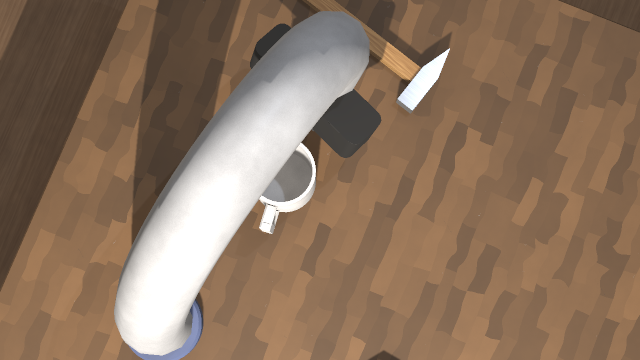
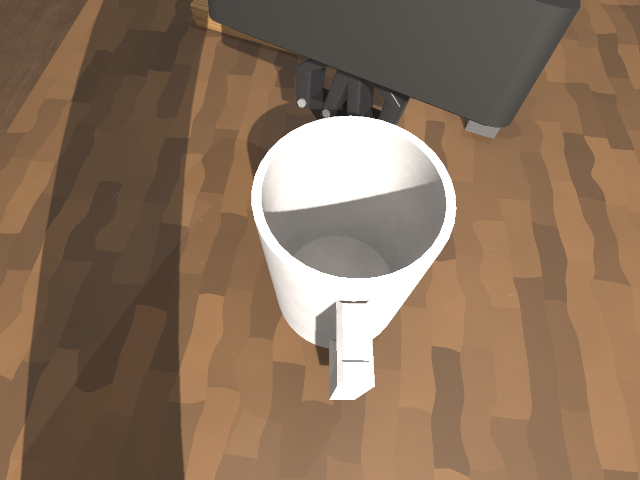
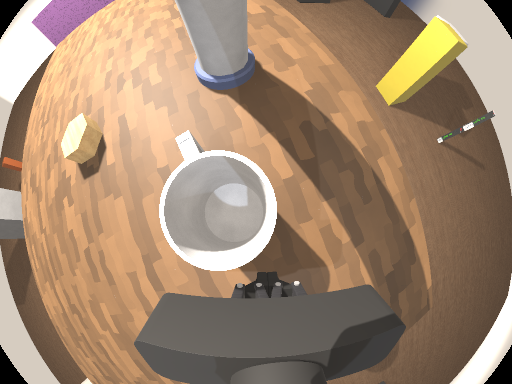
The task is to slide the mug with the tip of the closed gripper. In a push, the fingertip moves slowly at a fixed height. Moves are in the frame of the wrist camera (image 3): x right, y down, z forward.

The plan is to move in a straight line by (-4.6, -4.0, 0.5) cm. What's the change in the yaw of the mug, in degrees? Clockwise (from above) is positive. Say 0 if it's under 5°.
27

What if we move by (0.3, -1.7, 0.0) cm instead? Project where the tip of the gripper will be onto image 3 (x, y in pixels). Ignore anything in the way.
(270, 262)

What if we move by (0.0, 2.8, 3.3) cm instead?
(264, 288)

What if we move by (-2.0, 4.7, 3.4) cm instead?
(247, 301)
